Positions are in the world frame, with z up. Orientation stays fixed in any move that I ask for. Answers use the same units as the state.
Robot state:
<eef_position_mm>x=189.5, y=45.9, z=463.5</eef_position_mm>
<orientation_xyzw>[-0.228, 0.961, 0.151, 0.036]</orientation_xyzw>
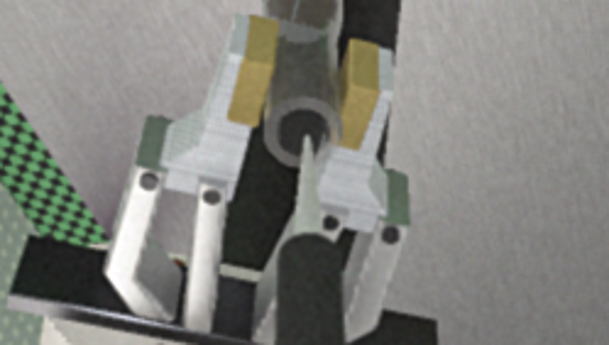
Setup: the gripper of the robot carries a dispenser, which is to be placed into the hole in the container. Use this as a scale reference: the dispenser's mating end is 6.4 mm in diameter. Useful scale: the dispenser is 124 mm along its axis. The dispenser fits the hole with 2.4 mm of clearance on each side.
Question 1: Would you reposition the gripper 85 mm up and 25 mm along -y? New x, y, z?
x=189.5, y=20.9, z=548.5
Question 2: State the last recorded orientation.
[-0.228, 0.961, 0.151, 0.036]
